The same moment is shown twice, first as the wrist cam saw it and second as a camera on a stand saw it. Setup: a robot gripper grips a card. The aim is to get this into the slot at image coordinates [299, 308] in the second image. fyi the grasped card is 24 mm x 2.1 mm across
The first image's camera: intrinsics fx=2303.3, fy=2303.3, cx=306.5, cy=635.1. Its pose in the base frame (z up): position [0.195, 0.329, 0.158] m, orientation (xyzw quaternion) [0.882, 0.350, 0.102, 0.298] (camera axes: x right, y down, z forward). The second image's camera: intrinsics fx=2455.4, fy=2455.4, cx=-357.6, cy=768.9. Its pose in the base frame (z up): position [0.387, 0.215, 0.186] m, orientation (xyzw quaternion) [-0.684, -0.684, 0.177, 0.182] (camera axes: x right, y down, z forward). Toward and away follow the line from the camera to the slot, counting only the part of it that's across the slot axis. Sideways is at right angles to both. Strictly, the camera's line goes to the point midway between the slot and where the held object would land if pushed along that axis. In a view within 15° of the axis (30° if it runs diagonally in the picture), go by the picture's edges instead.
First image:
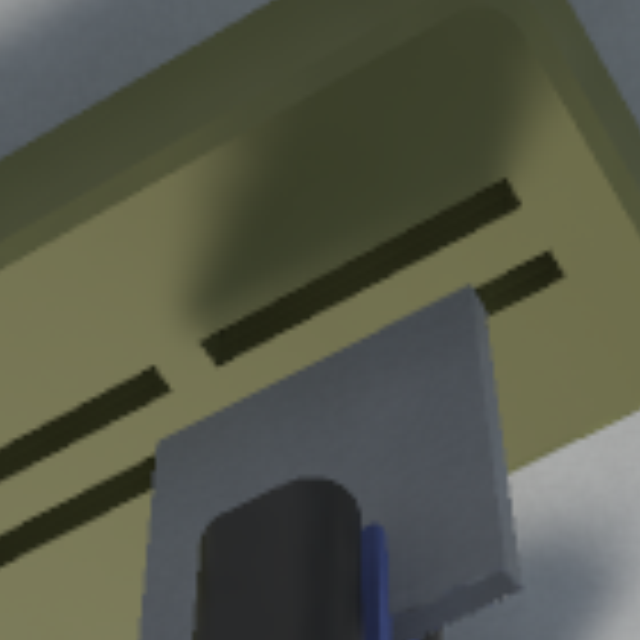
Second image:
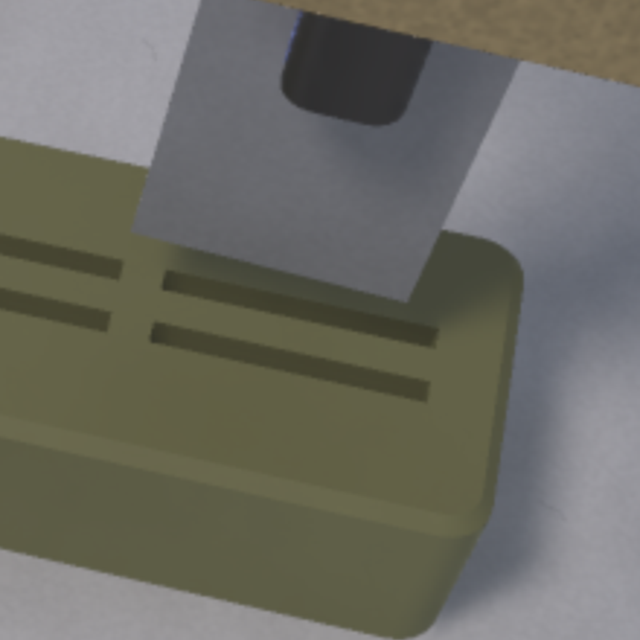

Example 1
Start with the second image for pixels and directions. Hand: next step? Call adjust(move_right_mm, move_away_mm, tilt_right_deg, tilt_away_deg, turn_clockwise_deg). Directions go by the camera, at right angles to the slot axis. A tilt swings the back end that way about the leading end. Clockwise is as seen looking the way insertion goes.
adjust(3.8, 2.2, -2, 1, -2)
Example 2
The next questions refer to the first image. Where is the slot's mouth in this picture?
[357, 275]
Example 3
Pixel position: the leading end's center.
[317, 375]
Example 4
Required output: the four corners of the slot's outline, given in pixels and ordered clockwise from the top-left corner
[198, 341], [505, 177], [523, 206], [217, 367]
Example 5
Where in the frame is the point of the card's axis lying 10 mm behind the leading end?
[318, 455]
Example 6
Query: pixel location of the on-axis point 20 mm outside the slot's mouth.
[353, 429]
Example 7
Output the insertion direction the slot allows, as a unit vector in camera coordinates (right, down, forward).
[0.03, -0.60, 0.80]
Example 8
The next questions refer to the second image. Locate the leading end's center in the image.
[269, 259]
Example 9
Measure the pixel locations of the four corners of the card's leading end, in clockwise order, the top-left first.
[135, 215], [410, 285], [406, 303], [130, 233]
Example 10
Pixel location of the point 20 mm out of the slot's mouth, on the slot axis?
[358, 147]
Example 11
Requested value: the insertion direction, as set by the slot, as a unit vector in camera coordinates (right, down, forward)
[-0.01, 0.49, 0.87]
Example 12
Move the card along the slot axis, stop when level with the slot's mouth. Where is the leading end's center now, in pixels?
[250, 314]
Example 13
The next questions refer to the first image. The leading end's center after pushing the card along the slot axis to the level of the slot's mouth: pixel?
[320, 322]
